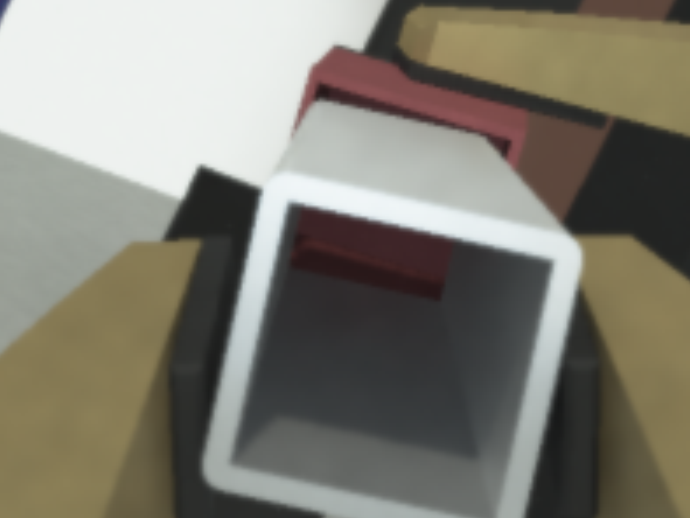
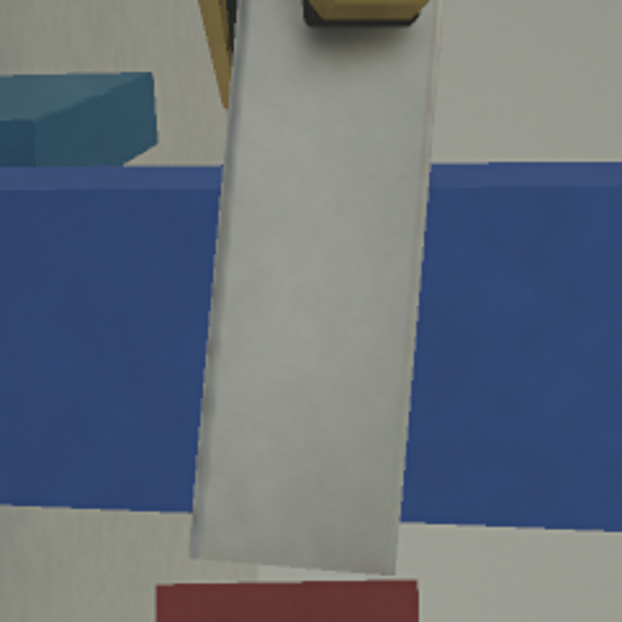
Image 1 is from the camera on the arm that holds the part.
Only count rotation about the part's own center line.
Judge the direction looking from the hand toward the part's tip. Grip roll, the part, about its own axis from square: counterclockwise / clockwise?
Clockwise
